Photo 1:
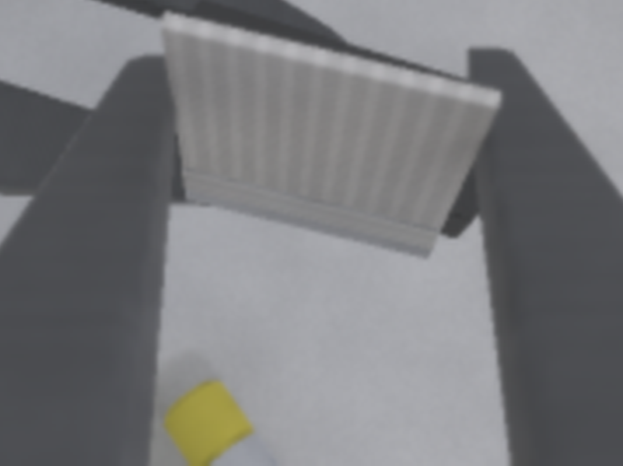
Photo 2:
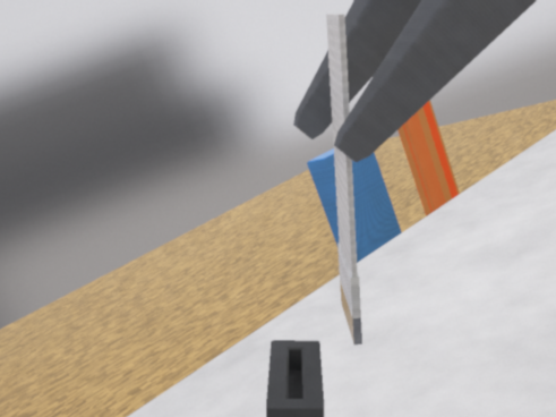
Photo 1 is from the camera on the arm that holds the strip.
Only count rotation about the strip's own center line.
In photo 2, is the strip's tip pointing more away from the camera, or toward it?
Away
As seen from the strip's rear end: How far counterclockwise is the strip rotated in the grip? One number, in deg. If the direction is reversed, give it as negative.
-14
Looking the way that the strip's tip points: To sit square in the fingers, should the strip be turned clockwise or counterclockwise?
Counterclockwise
